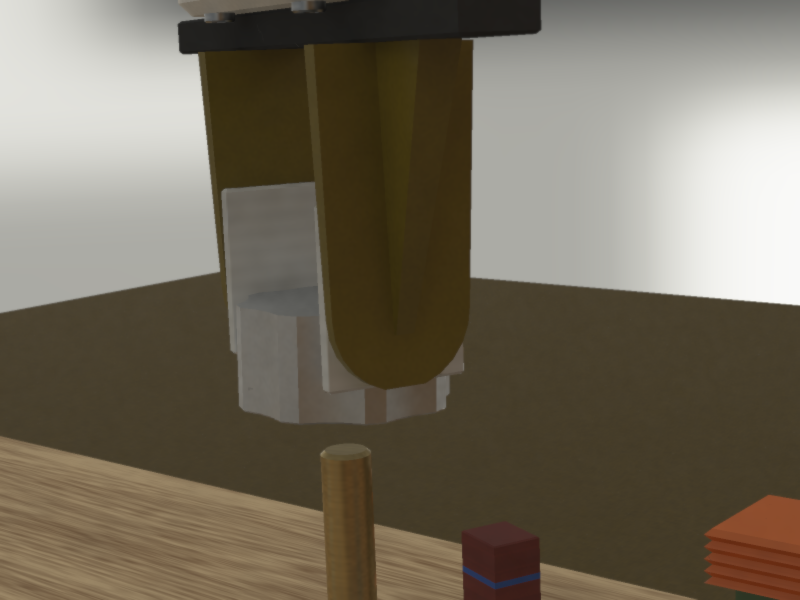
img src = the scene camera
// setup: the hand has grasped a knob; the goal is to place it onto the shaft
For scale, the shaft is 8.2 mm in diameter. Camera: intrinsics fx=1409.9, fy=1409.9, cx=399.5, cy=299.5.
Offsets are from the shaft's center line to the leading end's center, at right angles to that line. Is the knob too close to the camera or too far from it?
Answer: Too far

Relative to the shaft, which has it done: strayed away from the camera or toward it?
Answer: away
